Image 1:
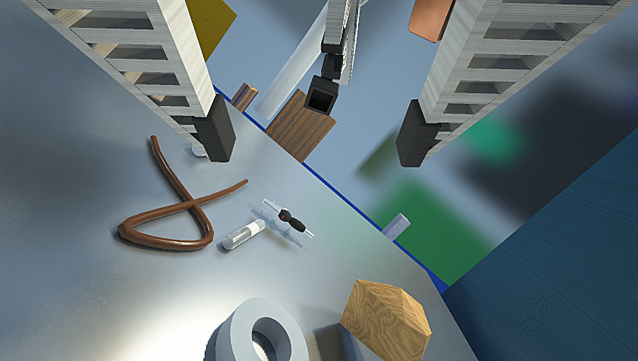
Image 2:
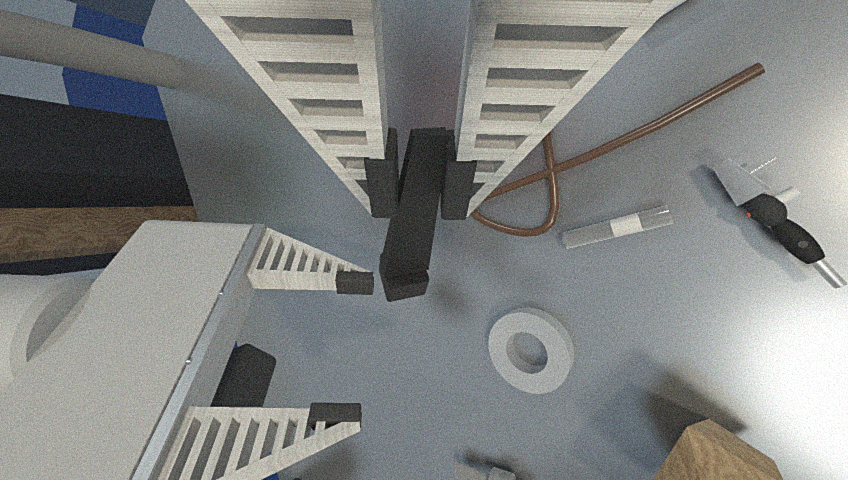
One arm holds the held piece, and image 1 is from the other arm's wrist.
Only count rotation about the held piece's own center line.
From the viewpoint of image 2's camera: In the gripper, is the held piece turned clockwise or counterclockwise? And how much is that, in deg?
counterclockwise, 18°

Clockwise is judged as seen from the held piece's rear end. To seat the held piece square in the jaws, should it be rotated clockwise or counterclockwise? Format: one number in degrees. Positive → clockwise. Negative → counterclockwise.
18

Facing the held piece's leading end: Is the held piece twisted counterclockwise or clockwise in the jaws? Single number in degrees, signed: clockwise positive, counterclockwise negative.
18
